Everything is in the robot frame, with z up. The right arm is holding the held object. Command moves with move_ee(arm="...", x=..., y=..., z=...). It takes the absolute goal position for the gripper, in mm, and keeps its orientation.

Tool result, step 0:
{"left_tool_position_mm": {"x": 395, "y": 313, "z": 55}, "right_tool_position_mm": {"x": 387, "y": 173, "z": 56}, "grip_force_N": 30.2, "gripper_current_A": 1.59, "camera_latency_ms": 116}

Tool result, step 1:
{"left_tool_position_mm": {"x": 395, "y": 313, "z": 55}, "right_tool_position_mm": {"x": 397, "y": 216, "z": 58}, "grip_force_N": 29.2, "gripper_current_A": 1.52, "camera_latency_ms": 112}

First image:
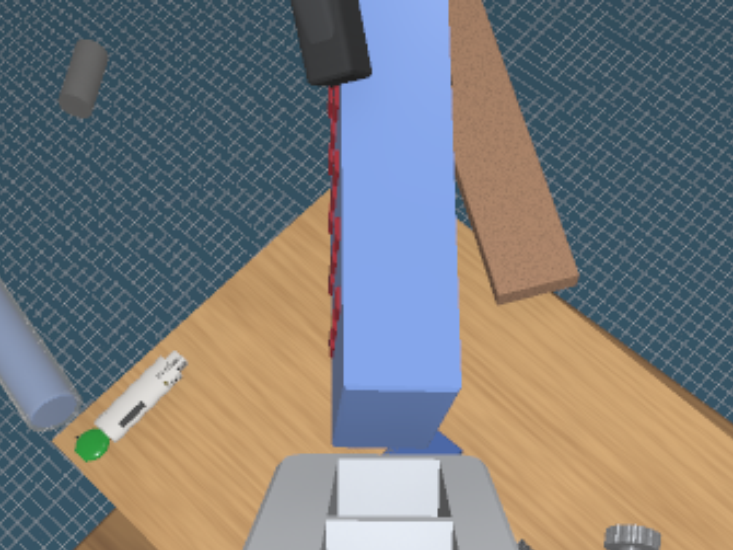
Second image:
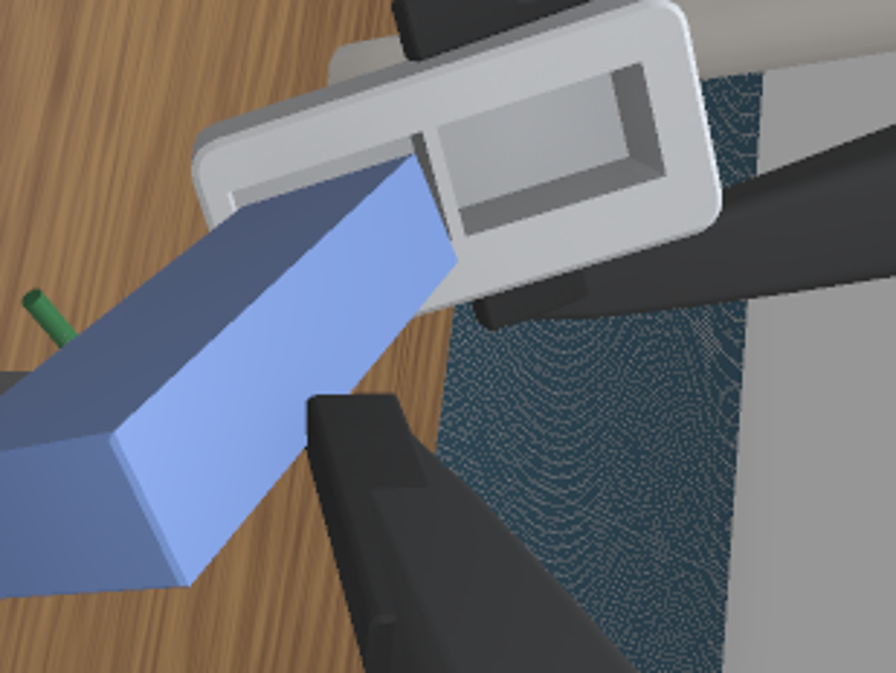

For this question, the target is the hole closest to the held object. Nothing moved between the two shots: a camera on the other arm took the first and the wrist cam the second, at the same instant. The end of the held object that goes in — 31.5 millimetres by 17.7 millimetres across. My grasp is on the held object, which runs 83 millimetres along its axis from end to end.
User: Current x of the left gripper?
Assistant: 395
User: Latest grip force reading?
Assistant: 29.2 N
